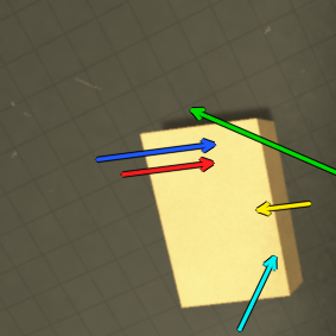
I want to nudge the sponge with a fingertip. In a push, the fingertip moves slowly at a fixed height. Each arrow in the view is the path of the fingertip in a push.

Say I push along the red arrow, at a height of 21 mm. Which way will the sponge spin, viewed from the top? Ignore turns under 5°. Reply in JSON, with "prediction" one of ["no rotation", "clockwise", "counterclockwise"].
{"prediction": "clockwise"}
